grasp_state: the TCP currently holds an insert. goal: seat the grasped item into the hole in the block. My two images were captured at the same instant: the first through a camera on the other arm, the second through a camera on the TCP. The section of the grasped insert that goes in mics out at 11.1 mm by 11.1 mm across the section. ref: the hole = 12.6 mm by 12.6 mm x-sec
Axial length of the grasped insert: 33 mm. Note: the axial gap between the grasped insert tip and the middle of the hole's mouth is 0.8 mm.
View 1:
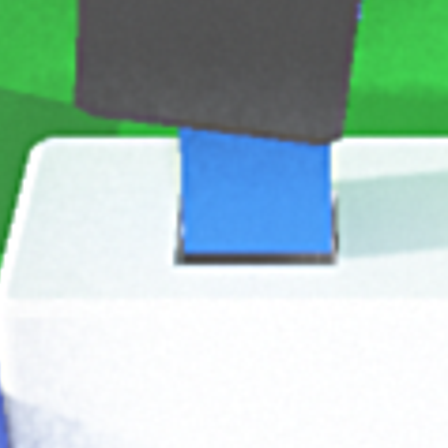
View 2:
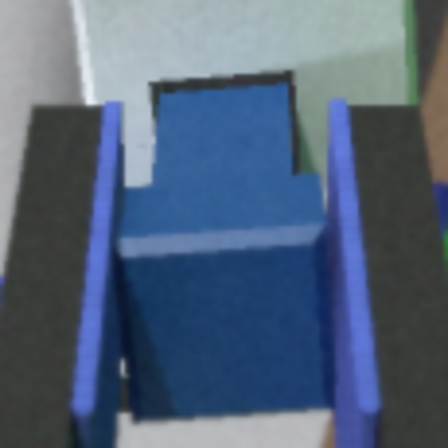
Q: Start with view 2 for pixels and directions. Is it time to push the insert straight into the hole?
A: Yes. It's lined up and straight, so guide it straight in.

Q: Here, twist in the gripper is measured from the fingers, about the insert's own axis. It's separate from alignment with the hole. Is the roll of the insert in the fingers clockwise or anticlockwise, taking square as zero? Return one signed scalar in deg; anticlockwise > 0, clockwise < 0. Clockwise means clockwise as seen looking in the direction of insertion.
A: 5
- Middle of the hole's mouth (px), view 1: (256, 227)
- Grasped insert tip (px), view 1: (258, 217)
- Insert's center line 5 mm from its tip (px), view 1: (257, 160)
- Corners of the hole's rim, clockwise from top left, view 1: (180, 190), (336, 190), (339, 267), (172, 267)
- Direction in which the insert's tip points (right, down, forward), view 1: [0.01, 0.83, 0.56]
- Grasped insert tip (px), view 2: (229, 147)
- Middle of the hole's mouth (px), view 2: (227, 142)
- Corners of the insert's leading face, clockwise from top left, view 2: (159, 93), (287, 83), (296, 199), (172, 208)
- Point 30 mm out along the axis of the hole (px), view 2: (224, 307)
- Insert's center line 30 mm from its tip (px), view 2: (226, 311)
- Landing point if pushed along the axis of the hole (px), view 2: (229, 143)
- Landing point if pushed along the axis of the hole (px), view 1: (258, 226)
